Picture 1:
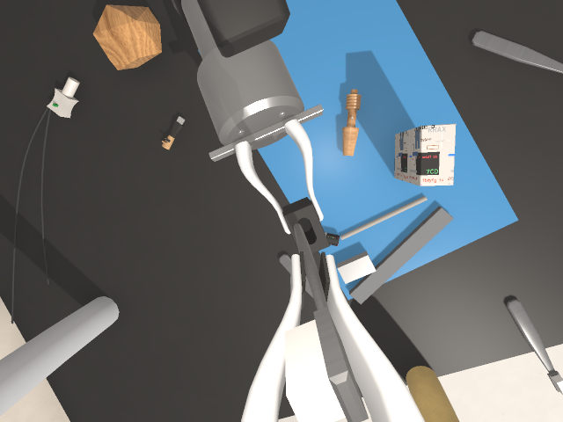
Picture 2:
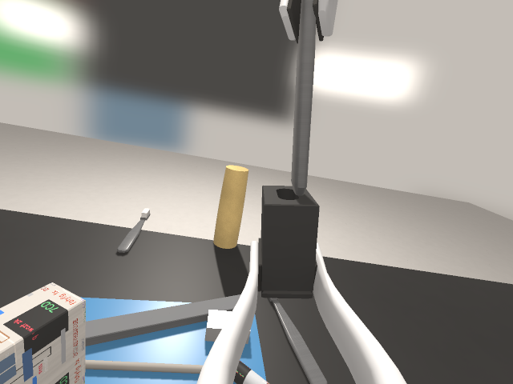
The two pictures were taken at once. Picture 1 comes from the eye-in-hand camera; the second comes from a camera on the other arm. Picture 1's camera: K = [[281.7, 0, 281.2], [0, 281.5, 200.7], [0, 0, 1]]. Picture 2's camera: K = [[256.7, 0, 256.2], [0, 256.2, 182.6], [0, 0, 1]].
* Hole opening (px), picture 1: (307, 231)
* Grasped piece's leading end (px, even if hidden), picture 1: (300, 233)
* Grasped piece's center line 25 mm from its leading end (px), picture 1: (303, 243)
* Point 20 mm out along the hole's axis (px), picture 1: (310, 239)
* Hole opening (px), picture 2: (287, 193)
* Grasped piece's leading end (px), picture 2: (298, 192)
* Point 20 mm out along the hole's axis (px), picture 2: (289, 146)
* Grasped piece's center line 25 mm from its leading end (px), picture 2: (301, 132)
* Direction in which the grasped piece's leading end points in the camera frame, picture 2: [-0.02, 0.98, 0.22]
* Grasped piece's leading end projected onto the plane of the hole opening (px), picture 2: (298, 194)
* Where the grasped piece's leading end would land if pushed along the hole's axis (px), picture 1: (300, 232)
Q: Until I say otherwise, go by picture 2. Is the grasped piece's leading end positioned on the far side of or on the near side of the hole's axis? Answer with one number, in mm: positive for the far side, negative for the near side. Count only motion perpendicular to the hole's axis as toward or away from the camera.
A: -0.1
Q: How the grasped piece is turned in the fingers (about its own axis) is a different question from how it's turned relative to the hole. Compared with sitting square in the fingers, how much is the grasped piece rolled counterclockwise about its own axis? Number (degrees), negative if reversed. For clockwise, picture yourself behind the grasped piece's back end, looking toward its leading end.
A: 24
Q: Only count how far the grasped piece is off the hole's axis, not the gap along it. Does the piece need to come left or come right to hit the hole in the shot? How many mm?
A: Left, 4.6 mm
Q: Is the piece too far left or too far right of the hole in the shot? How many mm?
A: Right, 4.6 mm
